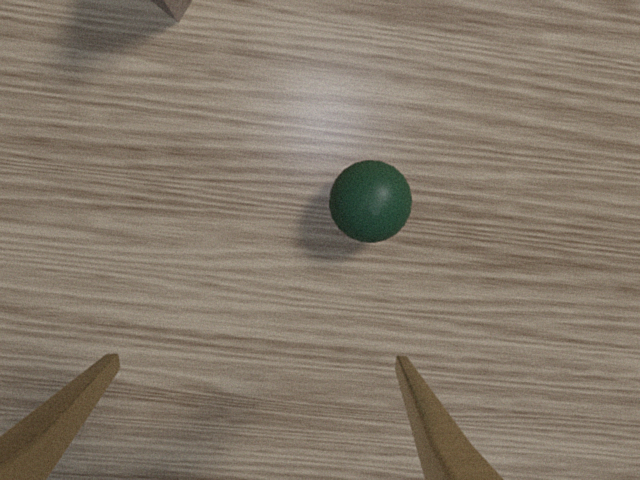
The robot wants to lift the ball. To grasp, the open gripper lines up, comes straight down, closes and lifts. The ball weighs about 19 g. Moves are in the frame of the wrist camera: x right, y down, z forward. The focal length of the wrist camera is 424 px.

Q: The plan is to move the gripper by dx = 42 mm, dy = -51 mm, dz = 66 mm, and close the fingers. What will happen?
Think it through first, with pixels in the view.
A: Open fingertips: (275, 213) and (459, 216)
Their height above the table: 22 mm
Way in: clear.
The fingers overlap it by 17 mm from their tips.
Width at the pads: 37 mm
Once gripped, the pads press on it about 15° from head-on.
Weight: about 19 g
Center of mass: (370, 201), 6 mm horizontally from the middle of where it's gripped
The pads can hold that.
Answer: It's held firmly, and lifts cleanly.
